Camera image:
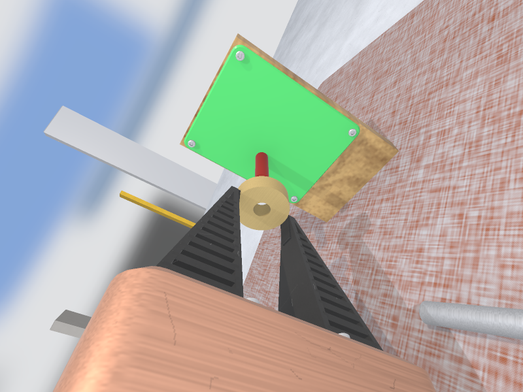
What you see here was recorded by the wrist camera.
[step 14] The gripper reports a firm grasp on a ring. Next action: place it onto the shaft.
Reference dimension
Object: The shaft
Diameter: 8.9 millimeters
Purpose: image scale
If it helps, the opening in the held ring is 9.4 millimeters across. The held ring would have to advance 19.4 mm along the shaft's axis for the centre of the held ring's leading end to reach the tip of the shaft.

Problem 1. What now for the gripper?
It's lined up and straight, so guide it straight on.

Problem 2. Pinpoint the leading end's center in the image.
(261, 198)

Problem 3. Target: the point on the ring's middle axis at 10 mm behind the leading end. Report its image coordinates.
(261, 209)

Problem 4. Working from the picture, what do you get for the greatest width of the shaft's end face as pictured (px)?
14 px

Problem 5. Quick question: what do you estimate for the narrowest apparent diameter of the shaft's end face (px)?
12 px

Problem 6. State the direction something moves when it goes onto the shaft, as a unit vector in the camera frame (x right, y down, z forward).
[-0.01, -0.58, 0.81]

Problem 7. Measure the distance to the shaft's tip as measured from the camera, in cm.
18.4 cm

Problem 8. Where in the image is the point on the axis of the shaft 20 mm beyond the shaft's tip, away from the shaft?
(262, 198)

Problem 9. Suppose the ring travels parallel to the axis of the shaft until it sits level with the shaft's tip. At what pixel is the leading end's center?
(261, 180)
